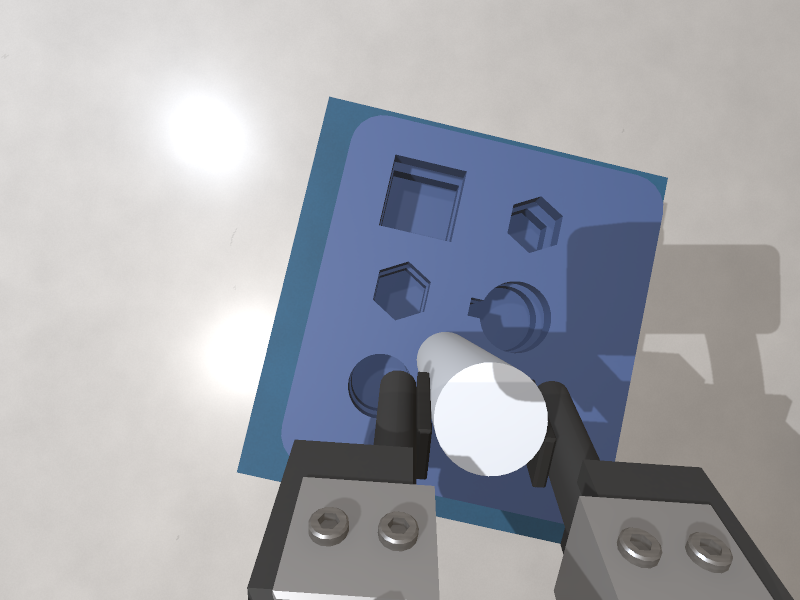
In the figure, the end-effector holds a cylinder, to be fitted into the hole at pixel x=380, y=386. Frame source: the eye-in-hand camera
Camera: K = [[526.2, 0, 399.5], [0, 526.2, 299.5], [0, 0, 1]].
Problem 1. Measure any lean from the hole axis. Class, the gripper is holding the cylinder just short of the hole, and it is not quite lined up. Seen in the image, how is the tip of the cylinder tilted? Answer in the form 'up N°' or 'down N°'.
up 4°
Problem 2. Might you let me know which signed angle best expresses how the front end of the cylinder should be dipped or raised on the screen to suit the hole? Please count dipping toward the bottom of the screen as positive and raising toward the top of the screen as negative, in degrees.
+4°
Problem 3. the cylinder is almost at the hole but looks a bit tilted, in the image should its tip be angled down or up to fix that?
its tip should be angled down.
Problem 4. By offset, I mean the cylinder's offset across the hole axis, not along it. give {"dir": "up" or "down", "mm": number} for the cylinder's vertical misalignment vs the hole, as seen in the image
{"dir": "up", "mm": 7.7}
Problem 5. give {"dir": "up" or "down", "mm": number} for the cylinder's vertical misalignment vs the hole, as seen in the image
{"dir": "up", "mm": 7.7}
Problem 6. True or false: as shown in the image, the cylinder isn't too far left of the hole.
True
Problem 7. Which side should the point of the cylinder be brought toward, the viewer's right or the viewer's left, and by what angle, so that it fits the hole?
The viewer's left, 2°
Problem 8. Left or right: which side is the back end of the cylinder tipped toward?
Left
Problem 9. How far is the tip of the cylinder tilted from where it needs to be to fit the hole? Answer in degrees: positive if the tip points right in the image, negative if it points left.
+2°
